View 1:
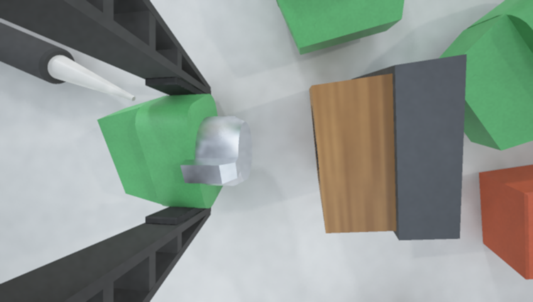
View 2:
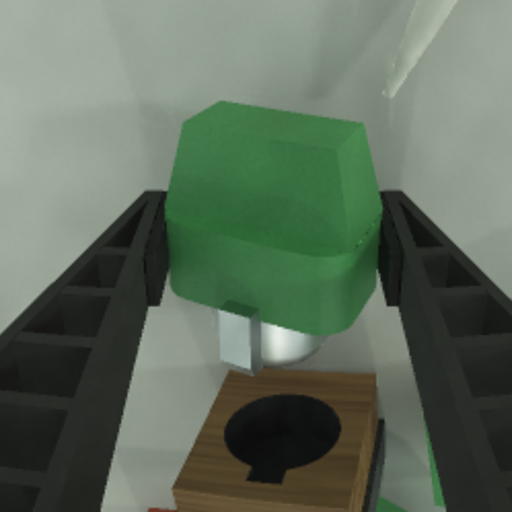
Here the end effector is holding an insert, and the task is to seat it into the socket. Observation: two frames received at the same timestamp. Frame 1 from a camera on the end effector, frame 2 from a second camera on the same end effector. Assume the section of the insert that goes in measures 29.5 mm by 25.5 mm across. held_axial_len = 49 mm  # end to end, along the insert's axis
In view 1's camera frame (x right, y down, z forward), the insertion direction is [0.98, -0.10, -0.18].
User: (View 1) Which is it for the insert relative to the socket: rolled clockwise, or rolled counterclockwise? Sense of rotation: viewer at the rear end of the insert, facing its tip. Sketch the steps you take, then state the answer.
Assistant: Across its tip, its midline runs from (242, 123) to (248, 175)
Matched to the socket, that would run from (244, 122) to (247, 178)
So it's rolled about 12° clockwise
Answer: clockwise
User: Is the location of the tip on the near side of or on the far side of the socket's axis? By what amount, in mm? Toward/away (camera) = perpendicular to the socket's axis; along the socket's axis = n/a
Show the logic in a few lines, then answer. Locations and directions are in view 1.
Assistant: View 1: tip at (246, 151), socket at (315, 145)
View 2: tip at (273, 336), socket at (282, 429)
Let g be the gap along the axis, d the offset away from view 1's camera, and s the offset downward in view 1
s ≈ -0.4 mm
In view 1 it looks 24.9 mm out along the axis: 1.0 g + 0.02 d = 24.9
In view 2 it looks 20.6 mm out along the axis: 0.74 g + 0.67 d + 0.07 s = 20.6
Solving: g = 24.8 mm, d = 3.4 mm
Answer: far side, 3.4 mm
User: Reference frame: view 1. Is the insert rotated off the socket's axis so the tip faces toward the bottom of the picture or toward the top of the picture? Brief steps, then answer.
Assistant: Tip at (246, 151)
30 mm back along its center line: (170, 151)
If it were straight, that would be at (171, 158)
The difference has a component of 7.7 px toward the top of the picture
At about 2.59 px/mm, that's 7.7 / 2.59 = 3.0 mm
Its rear end leans asin(3.0 / 30) = 6° that way, so its tip points toward the bottom of the picture
Answer: down
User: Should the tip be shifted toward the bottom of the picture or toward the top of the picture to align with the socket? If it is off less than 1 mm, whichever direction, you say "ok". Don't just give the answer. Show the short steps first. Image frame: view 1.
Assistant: Tip at (246, 151), socket at (315, 145)
Gap along the axis ≈ 24.9 mm
Pushed straight in, it lands at (315, 143)
Its miss has a component of 1.1 px toward the top of the picture
Scale that way ≈ 2.95 px/mm
Offset = 1.1 / 2.95 = 0.4 mm
Answer: ok
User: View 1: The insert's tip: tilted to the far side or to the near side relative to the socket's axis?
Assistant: far side
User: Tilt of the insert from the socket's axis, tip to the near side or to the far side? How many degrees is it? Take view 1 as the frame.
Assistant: far side, 2°
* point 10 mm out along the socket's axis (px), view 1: (285, 148)
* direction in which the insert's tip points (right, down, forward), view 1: [0.99, 0.00, -0.16]
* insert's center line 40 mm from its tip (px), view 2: (273, 168)
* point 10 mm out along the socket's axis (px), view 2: (277, 397)
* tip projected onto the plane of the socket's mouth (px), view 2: (284, 420)
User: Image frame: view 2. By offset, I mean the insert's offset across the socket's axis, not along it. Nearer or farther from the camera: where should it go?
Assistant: nearer
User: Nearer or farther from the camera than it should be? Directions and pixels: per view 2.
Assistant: farther
